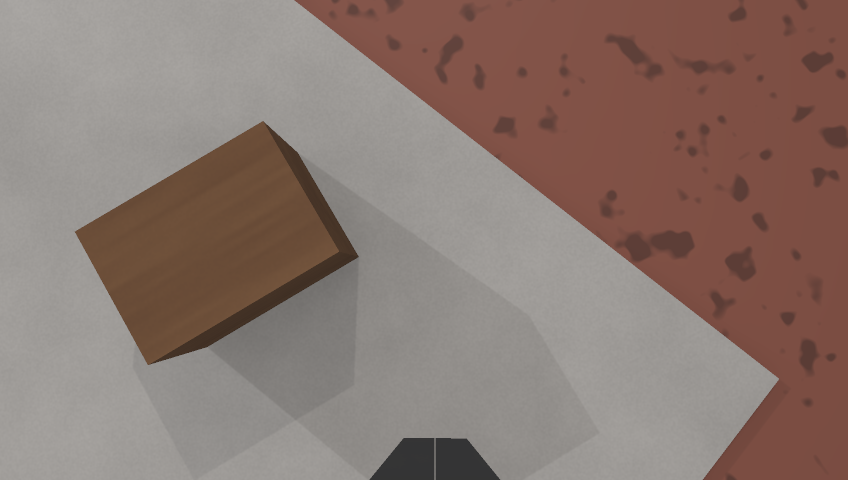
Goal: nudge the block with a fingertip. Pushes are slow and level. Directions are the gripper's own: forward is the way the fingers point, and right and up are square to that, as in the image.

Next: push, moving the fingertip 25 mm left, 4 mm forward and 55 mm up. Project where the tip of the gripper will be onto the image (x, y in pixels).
[325, 218]

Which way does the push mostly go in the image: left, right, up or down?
up

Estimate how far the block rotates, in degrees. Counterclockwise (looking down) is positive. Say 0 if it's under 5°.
33

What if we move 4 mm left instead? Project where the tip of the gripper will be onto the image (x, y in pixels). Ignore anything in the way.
[417, 465]

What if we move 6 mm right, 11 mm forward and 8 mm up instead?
[461, 413]
